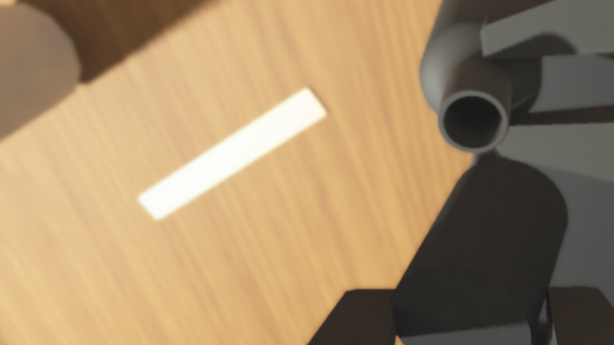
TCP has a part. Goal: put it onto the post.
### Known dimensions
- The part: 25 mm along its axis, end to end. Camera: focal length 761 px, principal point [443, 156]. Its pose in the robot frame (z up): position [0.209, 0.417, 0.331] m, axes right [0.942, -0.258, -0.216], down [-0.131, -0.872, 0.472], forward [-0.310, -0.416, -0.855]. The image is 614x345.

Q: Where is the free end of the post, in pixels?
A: [472, 122]

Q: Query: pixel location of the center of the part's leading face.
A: [509, 210]

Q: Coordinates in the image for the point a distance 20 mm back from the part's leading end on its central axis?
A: [470, 299]

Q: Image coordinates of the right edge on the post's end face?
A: [508, 126]

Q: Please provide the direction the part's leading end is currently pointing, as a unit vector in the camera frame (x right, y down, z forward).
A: [0.30, -0.48, 0.82]

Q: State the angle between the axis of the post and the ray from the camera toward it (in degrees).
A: 28°

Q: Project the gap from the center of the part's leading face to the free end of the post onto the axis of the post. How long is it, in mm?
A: 21 mm

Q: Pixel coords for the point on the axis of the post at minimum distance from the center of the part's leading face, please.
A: [461, 189]

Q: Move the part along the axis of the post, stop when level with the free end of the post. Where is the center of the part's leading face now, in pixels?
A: [513, 140]

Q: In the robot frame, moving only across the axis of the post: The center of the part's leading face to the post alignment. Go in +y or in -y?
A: +y

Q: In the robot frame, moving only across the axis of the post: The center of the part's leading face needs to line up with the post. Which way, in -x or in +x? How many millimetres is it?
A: -x, 6 mm

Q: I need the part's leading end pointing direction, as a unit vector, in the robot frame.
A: [0.09, 0.00, -1.00]

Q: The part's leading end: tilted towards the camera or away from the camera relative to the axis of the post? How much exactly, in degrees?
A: Towards, 1°

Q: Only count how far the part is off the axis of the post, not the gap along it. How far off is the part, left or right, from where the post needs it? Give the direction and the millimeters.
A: 7 mm right

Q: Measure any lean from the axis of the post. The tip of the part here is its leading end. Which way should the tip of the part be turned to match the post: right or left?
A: Left

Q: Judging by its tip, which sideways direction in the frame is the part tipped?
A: Right

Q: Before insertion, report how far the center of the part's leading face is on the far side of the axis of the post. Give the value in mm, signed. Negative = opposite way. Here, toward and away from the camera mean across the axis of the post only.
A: +3

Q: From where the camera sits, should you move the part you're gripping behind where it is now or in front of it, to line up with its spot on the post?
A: In front
